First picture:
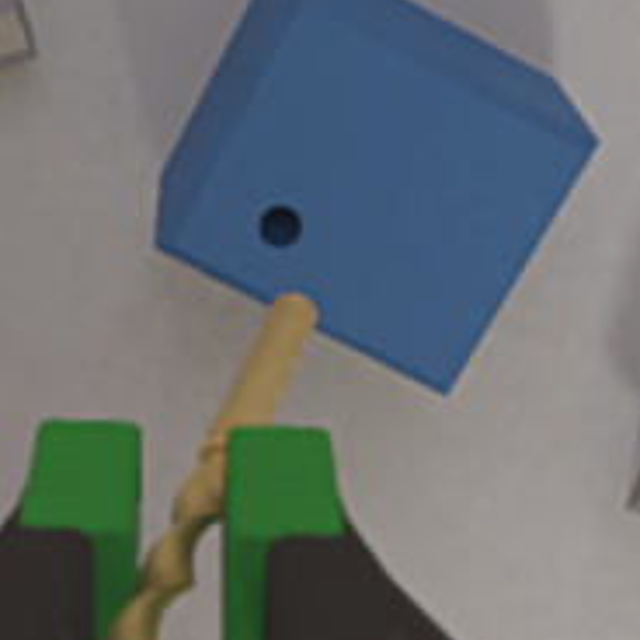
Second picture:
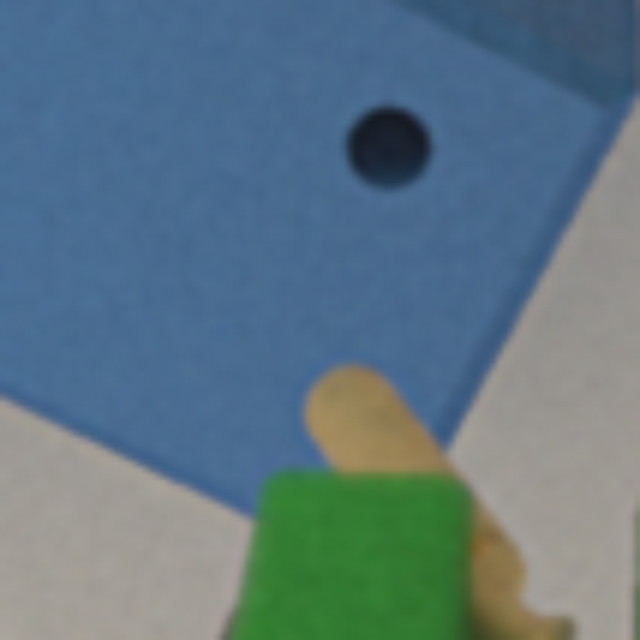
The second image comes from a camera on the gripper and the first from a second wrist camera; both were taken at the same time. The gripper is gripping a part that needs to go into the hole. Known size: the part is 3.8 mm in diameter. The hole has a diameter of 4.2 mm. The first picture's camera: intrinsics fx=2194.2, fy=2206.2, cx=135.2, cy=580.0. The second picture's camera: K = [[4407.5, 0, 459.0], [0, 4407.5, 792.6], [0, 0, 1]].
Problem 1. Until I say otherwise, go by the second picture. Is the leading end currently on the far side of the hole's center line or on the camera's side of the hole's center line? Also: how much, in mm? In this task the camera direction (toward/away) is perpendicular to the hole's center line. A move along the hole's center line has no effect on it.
Far side, 1.7 mm
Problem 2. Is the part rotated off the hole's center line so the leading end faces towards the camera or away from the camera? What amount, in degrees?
Away, 8 degrees
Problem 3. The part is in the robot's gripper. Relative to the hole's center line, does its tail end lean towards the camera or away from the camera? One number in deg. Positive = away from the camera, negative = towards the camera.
-8
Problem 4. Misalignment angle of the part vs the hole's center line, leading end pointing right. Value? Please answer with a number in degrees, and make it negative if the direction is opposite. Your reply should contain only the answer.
-11
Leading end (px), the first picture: x=293, y=313
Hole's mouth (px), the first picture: x=280, y=226
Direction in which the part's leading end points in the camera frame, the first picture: [0.25, -0.49, 0.84]
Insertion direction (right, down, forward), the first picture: [0.03, -0.41, 0.91]
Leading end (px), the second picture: x=350, y=409
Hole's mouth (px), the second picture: x=388, y=148
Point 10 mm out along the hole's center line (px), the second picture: x=378, y=209
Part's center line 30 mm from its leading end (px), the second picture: x=493, y=605
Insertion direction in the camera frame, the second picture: [0.03, -0.41, 0.91]
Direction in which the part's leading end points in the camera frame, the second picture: [-0.19, -0.31, 0.93]
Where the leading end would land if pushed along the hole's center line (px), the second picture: x=386, y=182
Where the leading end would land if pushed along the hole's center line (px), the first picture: x=281, y=209
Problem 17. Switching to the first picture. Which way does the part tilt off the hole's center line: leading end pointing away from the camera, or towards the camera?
Towards
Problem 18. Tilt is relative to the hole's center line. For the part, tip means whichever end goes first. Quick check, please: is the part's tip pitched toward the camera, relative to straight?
Yes
